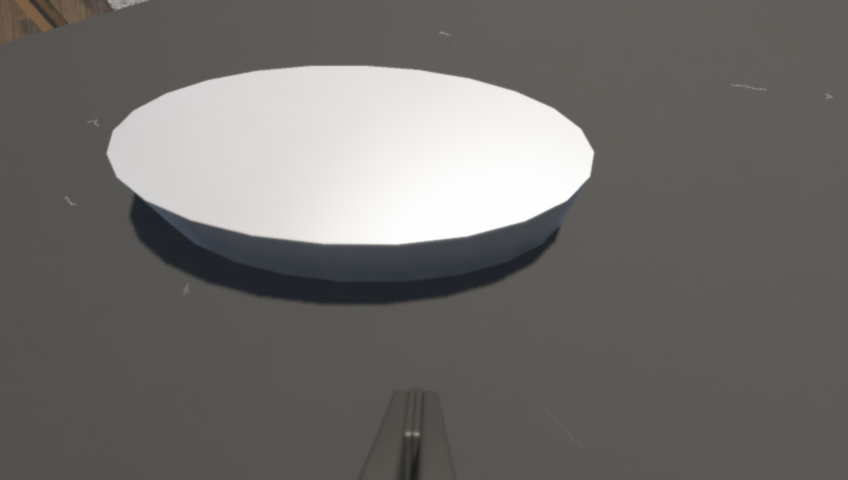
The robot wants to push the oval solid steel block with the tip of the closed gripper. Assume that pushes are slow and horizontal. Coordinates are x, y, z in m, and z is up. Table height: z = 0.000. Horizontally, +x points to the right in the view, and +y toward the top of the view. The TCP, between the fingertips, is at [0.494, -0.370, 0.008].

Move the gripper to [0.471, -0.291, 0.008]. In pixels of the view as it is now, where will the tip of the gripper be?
[363, 199]

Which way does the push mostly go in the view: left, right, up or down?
up

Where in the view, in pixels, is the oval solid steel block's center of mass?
[353, 168]

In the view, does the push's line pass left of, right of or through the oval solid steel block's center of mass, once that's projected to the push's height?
Through it

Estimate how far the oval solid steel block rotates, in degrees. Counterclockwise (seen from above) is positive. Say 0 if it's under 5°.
0
